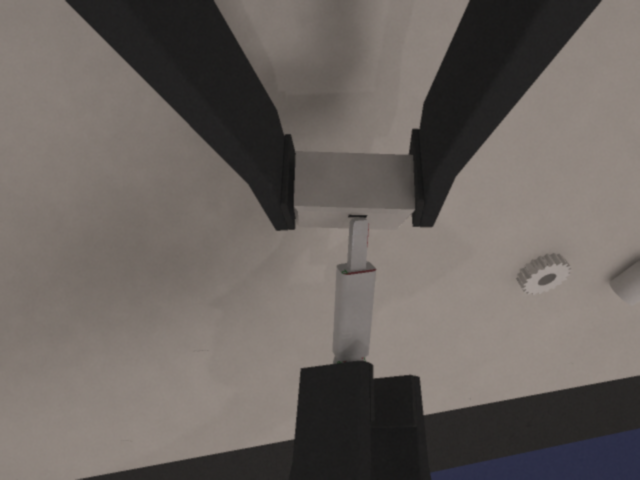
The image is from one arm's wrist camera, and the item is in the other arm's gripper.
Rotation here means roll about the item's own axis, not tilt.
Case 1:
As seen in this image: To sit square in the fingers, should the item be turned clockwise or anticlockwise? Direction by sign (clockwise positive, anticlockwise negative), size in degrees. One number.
-17.8
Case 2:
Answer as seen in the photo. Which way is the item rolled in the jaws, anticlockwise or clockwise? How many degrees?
Clockwise, 17.8 deg
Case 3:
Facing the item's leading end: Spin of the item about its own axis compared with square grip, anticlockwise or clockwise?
Clockwise
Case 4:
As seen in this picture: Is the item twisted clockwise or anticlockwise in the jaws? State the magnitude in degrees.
Clockwise, 17.8 deg
